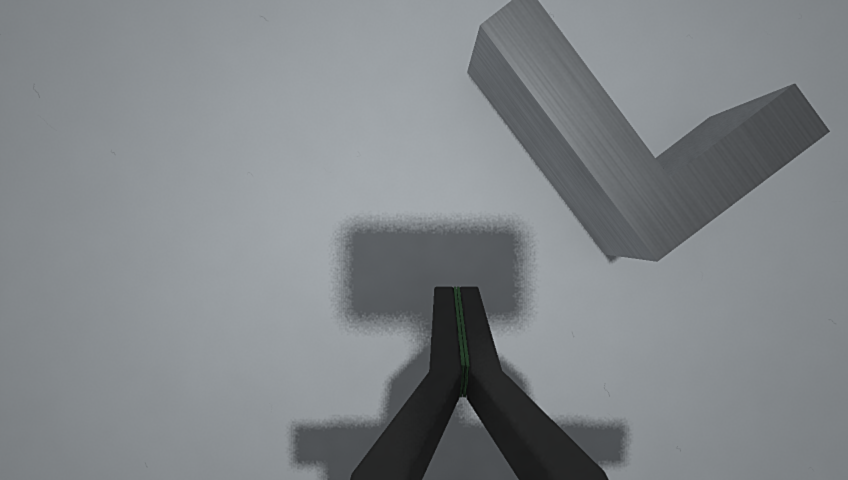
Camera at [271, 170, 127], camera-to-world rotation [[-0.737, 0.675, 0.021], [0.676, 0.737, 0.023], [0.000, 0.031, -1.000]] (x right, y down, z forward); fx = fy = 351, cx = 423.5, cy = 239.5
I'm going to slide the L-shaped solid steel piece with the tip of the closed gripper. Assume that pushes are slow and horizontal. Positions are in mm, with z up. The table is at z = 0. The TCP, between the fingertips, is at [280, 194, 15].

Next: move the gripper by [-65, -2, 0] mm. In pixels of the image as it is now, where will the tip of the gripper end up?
[604, 160]

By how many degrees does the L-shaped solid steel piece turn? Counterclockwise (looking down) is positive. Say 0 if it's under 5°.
0
